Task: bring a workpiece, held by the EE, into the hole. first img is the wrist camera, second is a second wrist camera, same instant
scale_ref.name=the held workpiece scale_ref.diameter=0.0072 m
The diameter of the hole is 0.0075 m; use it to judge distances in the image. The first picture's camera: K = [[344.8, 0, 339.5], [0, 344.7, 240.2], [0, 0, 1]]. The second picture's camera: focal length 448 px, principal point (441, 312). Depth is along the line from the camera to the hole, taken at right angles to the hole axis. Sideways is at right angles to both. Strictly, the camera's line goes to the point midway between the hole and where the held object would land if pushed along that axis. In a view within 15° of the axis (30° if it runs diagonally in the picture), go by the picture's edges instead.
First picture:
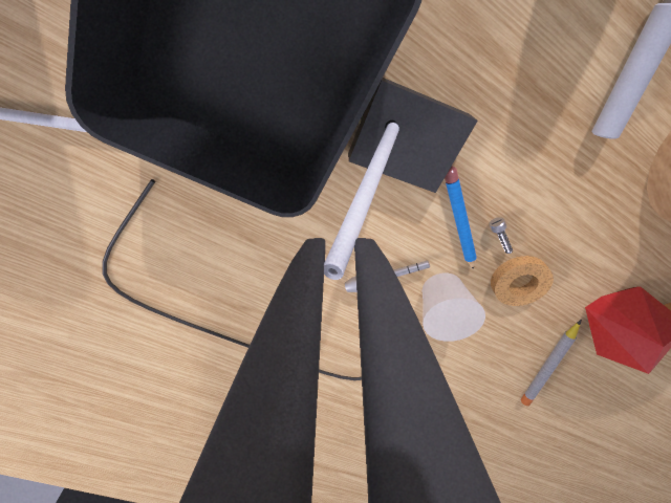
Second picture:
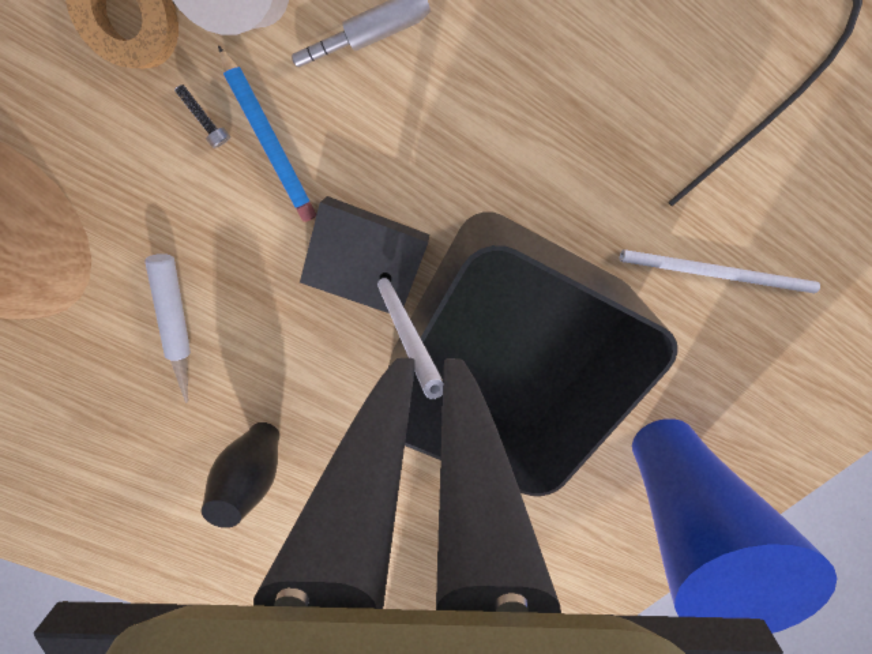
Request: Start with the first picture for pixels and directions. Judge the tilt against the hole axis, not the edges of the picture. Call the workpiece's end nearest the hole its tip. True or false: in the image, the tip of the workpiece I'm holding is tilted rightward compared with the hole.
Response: True

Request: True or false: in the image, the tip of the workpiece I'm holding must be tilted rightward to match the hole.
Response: False

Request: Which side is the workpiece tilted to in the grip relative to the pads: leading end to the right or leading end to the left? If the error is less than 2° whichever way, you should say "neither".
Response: Right
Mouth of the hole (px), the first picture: (391, 126)
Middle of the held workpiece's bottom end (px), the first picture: (392, 128)
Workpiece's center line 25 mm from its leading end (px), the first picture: (385, 146)
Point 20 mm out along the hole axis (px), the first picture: (395, 136)
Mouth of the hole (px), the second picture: (385, 278)
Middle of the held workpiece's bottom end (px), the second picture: (384, 284)
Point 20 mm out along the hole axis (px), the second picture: (380, 292)
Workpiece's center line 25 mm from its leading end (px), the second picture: (390, 297)
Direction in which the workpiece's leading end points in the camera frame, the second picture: [-0.25, -0.34, 0.91]
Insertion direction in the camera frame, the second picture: [0.02, -0.45, 0.89]
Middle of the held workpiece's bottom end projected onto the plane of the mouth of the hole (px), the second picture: (385, 279)
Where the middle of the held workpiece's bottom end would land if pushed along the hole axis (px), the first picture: (391, 125)
